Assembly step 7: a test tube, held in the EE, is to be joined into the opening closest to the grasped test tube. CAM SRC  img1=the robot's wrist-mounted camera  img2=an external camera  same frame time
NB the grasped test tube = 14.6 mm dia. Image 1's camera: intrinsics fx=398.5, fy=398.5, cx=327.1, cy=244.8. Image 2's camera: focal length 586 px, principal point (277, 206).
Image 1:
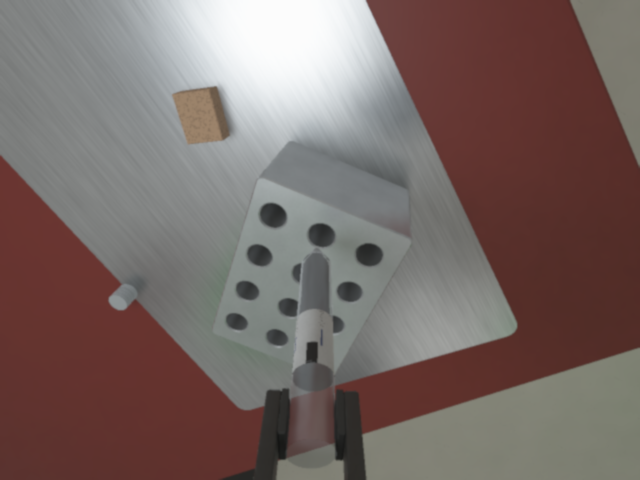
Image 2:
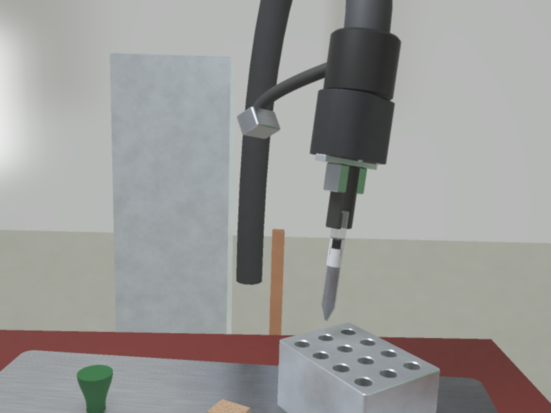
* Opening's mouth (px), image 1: (321, 236)
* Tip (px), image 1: (316, 251)
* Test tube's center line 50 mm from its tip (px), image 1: (314, 314)
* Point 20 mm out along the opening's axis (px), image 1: (315, 254)
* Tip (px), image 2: (326, 320)
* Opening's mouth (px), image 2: (325, 337)
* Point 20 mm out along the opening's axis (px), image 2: (326, 318)
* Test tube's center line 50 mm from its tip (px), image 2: (333, 270)
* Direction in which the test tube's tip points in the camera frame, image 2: [-0.13, 0.99, 0.07]
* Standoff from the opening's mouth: 18.0 mm
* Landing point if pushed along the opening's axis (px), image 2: (325, 337)
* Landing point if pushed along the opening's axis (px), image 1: (322, 234)
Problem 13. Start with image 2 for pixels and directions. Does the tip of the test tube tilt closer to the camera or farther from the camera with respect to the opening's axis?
Closer
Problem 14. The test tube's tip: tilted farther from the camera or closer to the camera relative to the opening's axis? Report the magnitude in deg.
Closer, 8 degrees
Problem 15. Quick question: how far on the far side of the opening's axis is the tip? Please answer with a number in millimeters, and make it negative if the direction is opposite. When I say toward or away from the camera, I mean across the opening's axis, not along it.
1.1
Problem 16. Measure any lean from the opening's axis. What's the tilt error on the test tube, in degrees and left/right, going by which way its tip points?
5° left
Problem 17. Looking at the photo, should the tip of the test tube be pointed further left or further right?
It should be pointed further right.
